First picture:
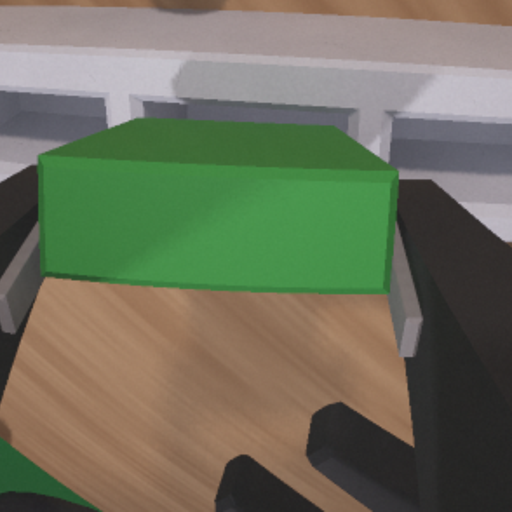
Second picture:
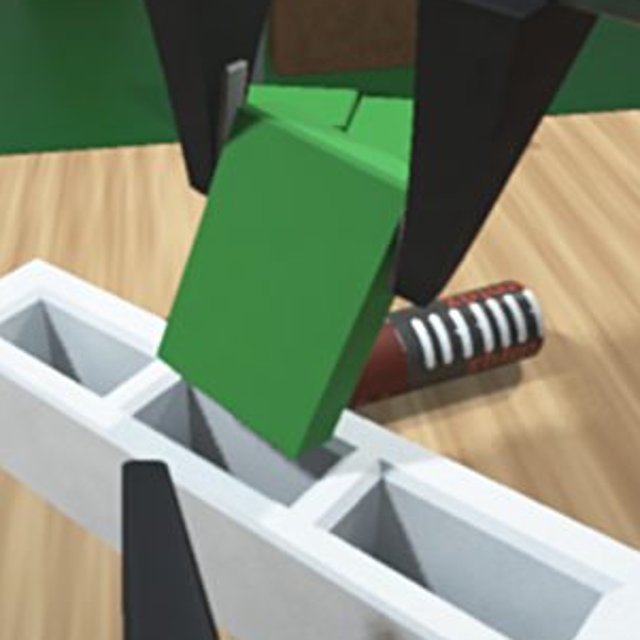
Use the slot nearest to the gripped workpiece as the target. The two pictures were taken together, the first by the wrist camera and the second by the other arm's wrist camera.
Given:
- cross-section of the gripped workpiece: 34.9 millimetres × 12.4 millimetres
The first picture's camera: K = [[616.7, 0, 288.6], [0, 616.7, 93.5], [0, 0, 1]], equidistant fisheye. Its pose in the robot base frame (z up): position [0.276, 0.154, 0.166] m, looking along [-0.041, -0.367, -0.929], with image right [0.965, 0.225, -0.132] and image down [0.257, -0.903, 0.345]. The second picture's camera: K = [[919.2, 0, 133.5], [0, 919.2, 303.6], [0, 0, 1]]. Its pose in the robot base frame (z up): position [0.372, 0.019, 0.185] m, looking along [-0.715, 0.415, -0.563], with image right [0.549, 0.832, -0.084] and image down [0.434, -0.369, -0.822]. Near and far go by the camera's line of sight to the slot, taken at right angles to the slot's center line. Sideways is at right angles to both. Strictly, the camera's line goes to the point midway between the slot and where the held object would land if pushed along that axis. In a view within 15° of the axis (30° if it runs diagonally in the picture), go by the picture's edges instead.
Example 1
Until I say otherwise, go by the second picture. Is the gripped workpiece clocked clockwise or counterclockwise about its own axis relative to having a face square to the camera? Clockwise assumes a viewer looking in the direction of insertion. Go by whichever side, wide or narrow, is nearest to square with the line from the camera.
clockwise
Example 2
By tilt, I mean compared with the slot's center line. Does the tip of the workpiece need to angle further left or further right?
Further right
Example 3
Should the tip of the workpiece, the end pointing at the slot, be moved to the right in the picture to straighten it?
Yes
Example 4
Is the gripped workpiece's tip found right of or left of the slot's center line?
right
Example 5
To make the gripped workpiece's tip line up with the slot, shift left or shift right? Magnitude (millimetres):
left, 1.4 mm
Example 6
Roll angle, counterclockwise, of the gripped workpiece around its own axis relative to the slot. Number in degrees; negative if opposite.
-1
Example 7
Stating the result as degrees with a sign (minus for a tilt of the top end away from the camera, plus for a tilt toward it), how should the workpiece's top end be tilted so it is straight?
+8°
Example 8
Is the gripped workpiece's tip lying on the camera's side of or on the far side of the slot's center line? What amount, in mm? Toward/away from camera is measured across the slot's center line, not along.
far side, 1.6 mm
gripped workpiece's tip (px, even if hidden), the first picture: [234, 155]
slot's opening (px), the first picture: [240, 153]
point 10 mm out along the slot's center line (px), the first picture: [229, 177]
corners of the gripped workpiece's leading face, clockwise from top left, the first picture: [144, 122], [327, 130], [324, 187], [143, 179]
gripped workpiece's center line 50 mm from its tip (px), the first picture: [215, 222]
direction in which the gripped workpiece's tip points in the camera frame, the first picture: [-0.05, -0.03, 1.00]
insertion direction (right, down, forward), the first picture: [0.13, -0.35, 0.93]
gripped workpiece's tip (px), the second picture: [238, 400]
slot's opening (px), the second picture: [232, 427]
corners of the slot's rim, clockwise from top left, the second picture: [129, 408], [185, 366], [344, 449], [289, 501]
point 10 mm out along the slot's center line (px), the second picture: [231, 387]
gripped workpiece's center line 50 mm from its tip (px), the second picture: [333, 159]
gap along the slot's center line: 5.4 mm
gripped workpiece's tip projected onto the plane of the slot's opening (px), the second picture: [239, 422]
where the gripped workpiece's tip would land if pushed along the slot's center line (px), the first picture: [240, 143]
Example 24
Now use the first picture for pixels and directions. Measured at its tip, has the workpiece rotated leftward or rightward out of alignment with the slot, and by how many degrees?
Leftward, 2°
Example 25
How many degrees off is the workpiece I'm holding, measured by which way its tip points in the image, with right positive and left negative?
-2°
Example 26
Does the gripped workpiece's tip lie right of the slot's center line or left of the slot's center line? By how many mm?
left, 0.8 mm
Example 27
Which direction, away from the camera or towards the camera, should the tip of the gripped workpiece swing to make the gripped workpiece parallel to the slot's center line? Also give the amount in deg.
towards, 21°
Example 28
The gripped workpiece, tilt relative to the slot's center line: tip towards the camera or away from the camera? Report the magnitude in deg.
away, 21°
